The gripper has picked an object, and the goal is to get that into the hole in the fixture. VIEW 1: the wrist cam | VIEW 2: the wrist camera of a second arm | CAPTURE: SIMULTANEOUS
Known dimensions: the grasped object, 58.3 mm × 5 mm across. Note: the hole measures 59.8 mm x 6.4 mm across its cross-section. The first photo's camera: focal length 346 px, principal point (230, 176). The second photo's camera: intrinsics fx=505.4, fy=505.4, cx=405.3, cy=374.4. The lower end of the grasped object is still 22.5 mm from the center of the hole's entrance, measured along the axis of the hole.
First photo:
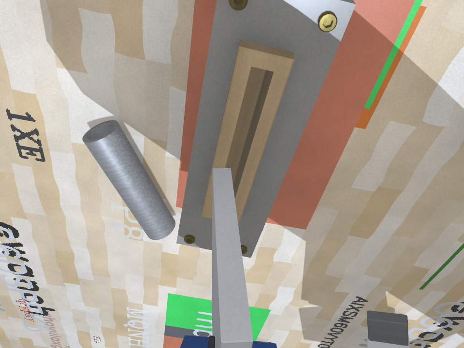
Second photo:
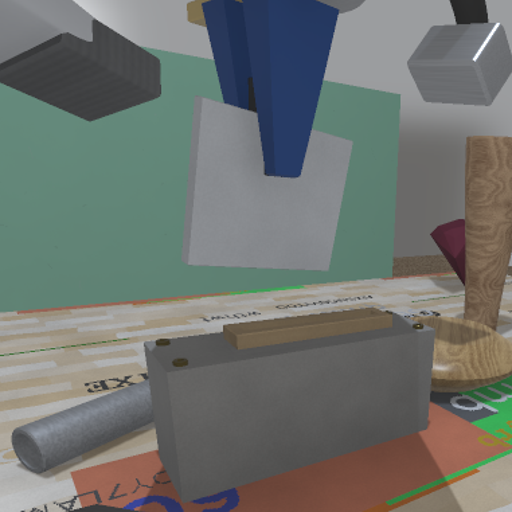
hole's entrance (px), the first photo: (238, 153)
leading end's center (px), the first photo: (219, 244)
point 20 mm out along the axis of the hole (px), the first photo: (234, 194)
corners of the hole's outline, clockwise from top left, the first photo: (251, 66), (273, 71), (230, 215), (213, 211)
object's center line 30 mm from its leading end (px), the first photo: (225, 331)
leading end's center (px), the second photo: (262, 266)
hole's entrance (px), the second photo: (313, 319)
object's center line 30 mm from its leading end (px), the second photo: (274, 182)
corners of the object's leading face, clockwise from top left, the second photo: (181, 260), (321, 267), (328, 271), (188, 265)
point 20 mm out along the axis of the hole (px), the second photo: (313, 270)
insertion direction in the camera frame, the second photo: [-0.06, 0.93, 0.36]
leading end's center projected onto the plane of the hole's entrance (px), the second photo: (265, 325)
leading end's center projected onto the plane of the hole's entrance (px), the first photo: (226, 196)
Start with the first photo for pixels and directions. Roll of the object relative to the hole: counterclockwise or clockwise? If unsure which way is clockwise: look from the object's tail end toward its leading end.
counterclockwise
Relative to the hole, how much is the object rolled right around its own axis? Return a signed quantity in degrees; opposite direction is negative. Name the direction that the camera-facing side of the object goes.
-9.8
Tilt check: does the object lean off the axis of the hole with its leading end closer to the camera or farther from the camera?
farther
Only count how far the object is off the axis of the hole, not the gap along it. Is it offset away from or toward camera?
Away
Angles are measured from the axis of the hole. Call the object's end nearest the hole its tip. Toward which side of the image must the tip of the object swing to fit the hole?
Right
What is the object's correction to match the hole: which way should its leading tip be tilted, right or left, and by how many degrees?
Right, 7.9 degrees
